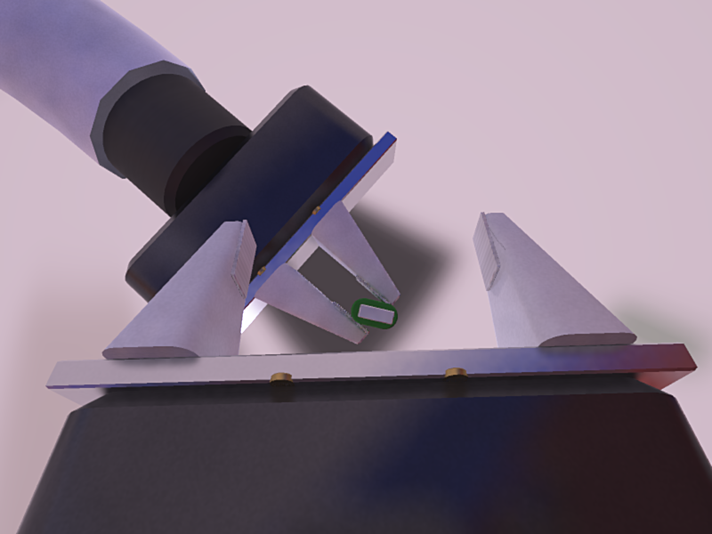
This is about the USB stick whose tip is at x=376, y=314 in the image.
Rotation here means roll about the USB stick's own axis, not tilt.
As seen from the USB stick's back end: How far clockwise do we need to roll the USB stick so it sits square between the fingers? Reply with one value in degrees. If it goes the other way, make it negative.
-27.9

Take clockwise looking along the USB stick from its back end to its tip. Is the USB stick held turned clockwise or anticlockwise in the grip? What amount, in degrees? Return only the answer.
Clockwise, 27.9°

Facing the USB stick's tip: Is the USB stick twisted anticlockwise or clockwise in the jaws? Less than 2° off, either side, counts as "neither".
Anticlockwise
